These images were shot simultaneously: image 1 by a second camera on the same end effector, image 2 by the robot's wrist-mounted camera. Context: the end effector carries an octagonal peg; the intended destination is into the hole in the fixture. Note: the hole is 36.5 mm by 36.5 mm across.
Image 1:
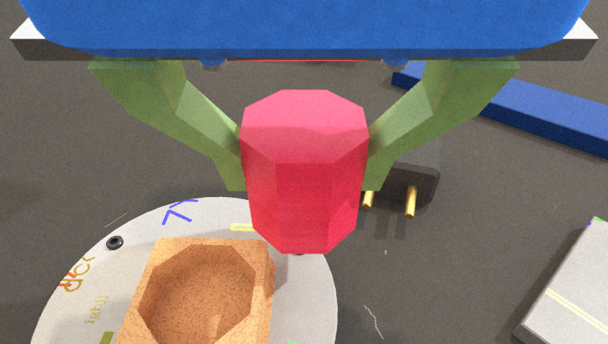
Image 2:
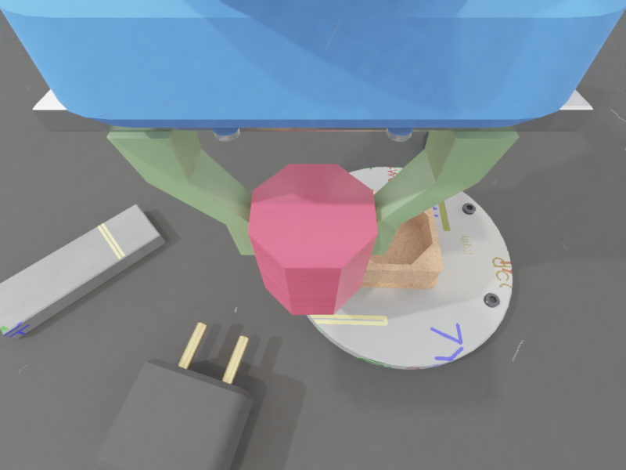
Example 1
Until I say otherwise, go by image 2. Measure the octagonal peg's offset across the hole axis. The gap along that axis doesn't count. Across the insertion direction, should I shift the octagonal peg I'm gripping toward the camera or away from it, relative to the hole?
I should shift it away from the camera.
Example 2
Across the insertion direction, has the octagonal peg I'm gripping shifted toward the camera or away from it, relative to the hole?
It has shifted toward the camera.
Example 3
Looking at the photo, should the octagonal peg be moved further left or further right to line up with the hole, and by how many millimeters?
Further right, 27.8 mm
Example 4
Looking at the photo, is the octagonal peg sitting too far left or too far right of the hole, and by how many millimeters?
Too far left, 27.8 mm
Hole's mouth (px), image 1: (199, 290)
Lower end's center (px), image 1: (304, 212)
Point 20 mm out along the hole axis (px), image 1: (185, 256)
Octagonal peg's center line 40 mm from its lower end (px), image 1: (304, 123)
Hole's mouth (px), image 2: (390, 228)
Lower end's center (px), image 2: (313, 269)
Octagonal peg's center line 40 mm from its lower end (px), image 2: (313, 211)
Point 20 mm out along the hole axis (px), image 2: (399, 202)
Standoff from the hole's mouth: 10.1 mm
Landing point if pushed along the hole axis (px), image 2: (313, 280)
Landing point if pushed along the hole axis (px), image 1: (304, 229)
